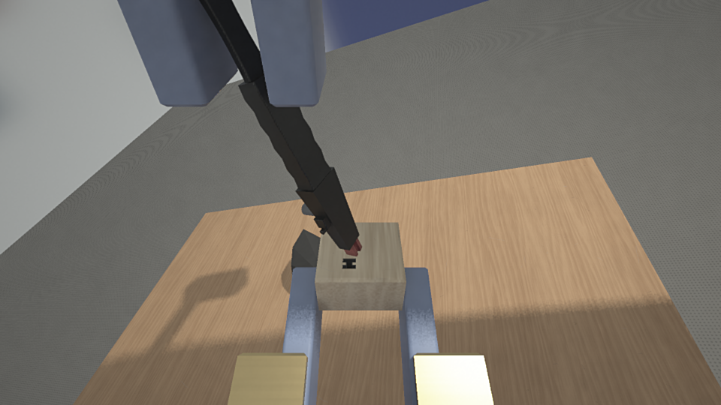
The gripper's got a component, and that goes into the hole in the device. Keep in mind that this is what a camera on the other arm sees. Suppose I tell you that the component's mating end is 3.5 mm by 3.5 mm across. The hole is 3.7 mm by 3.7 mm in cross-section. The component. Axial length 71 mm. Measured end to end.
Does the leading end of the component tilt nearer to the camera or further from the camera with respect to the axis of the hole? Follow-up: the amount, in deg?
Nearer, 2 degrees

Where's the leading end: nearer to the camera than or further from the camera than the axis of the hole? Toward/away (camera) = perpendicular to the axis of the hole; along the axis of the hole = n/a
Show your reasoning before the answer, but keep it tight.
Leading end at (355, 252), hole at (349, 263)
Gap along the axis ≈ 7.4 mm
Pushed straight in, it lands at (355, 268)
Its miss has a component of 5.2 px nearer to the camera
Scale that way ≈ 2.61 px/mm
Offset = 5.2 / 2.61 = 2.0 mm
Final answer: Nearer

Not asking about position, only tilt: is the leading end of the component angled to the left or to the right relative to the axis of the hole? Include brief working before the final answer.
Leading end at (355, 252)
50 mm back along its center line: (264, 87)
If it were straight, that would be at (352, 72)
The difference has a component of 90.8 px to the left
At about 5.27 px/mm, that's 90.8 / 5.27 = 17.2 mm
Its rear end leans asin(17.2 / 50) = 20° that way, so its leading end points to the right
Final answer: Right

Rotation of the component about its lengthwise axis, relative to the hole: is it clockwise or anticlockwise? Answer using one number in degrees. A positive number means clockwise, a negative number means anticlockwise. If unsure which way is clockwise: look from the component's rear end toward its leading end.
+29

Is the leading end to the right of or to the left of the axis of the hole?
Right

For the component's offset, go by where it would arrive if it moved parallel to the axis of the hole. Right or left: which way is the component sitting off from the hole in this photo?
right

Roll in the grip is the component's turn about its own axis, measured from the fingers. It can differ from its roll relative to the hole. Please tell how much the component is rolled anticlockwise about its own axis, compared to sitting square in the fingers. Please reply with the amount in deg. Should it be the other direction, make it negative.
-29

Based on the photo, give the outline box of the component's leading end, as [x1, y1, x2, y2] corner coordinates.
[349, 247, 361, 256]

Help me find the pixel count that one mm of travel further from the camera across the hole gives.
2.6

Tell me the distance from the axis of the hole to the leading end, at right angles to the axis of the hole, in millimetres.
2.7 mm
